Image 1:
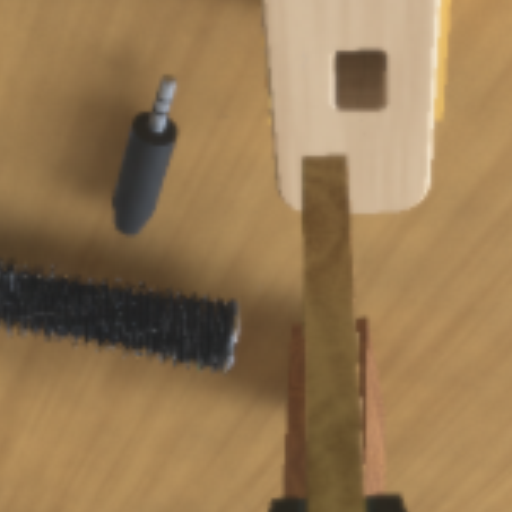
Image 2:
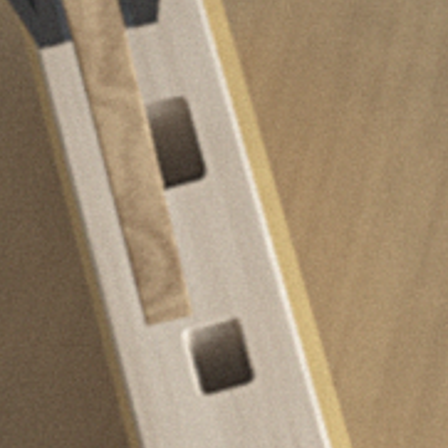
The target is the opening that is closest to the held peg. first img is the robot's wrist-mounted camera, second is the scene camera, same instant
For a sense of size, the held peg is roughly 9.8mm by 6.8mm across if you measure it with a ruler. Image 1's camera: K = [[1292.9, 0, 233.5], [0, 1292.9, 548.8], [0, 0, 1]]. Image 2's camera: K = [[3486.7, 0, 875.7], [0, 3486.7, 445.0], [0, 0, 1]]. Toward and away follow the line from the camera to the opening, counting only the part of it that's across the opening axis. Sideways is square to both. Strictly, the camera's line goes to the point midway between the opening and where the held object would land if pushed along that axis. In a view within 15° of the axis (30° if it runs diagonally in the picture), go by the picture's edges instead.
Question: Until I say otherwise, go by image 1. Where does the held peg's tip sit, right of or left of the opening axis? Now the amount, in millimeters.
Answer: 4.6 mm left
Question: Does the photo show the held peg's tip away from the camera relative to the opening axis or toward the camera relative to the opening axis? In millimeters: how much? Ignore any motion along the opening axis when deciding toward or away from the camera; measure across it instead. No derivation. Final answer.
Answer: 0.1 mm away
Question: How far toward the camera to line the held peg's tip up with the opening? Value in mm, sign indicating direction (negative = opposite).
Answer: 0.1
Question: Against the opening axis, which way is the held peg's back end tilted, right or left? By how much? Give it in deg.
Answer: 3° right
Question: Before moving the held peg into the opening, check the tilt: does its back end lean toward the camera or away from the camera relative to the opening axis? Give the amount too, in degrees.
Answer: 7° toward
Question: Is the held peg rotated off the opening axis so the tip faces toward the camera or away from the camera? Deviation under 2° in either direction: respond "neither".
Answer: Away
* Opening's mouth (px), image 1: (359, 81)
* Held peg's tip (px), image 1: (325, 183)
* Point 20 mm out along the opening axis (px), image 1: (357, 173)
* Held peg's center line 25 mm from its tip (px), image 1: (329, 298)
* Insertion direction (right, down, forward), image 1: [0.06, -0.87, 0.50]
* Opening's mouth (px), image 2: (219, 355)
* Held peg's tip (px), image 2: (162, 293)
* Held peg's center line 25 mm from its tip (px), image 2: (136, 187)
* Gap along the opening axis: 21.9 mm
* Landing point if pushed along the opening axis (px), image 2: (188, 363)
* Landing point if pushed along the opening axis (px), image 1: (329, 81)
